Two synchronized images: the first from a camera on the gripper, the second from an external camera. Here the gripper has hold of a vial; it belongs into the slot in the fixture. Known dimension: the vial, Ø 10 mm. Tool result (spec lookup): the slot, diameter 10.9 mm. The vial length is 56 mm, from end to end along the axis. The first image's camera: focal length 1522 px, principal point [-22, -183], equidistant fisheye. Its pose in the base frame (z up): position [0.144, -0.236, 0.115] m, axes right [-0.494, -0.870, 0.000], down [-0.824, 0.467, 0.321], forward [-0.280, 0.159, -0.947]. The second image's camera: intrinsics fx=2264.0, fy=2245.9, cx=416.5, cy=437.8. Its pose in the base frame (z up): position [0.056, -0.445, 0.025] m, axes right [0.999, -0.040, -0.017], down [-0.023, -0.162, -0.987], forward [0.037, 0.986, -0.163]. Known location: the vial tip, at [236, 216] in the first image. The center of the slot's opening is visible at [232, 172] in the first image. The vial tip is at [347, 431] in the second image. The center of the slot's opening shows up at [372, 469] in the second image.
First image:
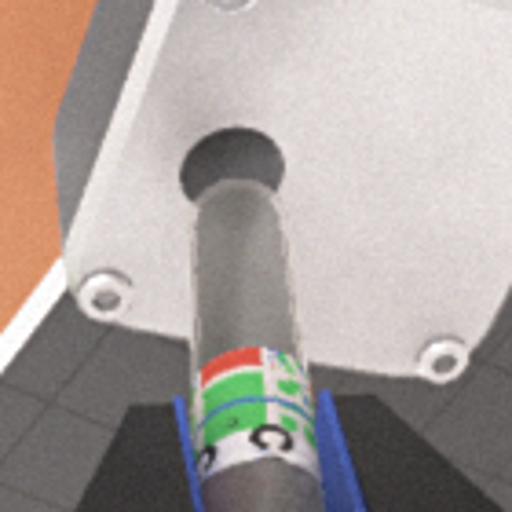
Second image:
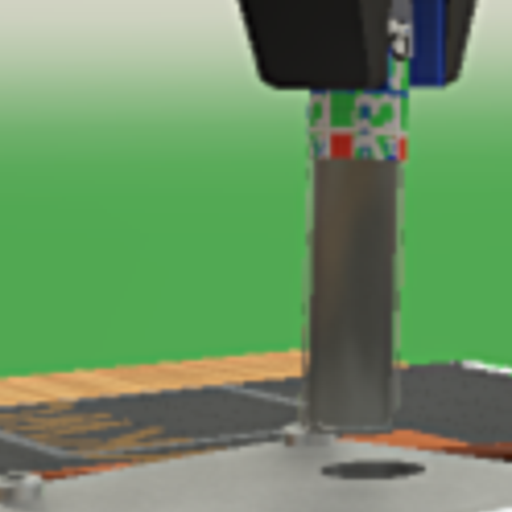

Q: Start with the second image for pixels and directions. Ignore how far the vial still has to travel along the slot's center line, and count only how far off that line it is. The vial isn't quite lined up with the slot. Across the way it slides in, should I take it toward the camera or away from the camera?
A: toward
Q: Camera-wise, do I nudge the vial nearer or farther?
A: nearer
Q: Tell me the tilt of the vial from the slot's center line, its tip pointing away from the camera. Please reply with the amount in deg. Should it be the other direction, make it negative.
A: -5
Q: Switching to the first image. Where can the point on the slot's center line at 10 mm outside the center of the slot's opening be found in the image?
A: [247, 227]
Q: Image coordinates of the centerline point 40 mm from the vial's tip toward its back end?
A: [258, 489]
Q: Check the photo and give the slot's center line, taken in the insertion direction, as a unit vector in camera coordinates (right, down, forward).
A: [0.00, -0.32, 0.95]
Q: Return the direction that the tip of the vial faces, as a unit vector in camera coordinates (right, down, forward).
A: [0.10, -0.31, 0.94]
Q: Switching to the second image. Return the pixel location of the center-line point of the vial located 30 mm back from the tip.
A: [357, 139]
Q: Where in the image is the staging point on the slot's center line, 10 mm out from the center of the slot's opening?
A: [370, 373]
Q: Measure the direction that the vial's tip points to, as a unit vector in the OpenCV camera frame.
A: [-0.03, 1.00, 0.08]
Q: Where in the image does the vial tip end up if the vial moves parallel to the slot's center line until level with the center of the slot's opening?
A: [348, 468]
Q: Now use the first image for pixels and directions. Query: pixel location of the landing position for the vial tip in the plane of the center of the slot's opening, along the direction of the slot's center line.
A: [230, 195]
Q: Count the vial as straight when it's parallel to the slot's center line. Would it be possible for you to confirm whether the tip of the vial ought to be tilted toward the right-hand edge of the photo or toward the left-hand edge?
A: It ought to be tilted toward the left-hand edge.
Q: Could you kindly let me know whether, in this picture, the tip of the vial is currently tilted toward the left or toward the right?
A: The tip is tilted toward the right.
